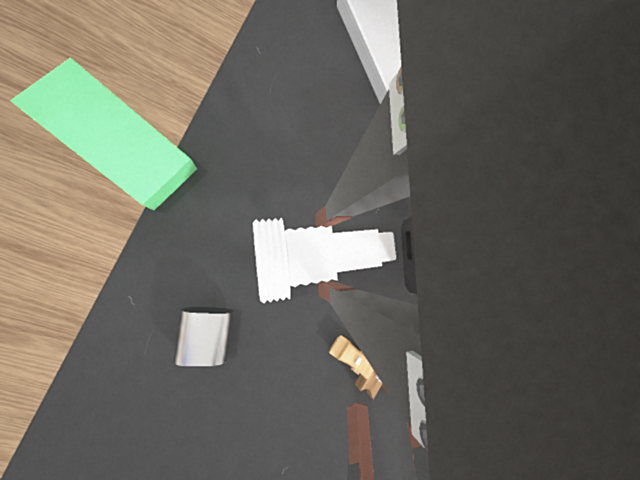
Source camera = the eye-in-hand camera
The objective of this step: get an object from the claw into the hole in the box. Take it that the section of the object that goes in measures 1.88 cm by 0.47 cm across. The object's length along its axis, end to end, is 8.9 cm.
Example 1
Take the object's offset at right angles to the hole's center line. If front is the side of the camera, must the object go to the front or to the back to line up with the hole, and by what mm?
To the front, 7.5 mm.
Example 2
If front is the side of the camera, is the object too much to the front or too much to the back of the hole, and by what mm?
Too much to the back, 7.5 mm.
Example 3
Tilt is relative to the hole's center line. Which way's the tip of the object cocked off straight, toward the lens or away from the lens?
Away
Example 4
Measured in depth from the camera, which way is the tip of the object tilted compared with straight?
Away from the camera
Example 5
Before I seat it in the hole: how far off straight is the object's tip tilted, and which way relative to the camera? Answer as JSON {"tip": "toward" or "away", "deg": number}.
{"tip": "away", "deg": 2}
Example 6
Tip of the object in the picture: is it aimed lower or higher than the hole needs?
higher
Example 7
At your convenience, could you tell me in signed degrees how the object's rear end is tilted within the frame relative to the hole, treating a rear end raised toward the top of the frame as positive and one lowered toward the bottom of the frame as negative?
-4°
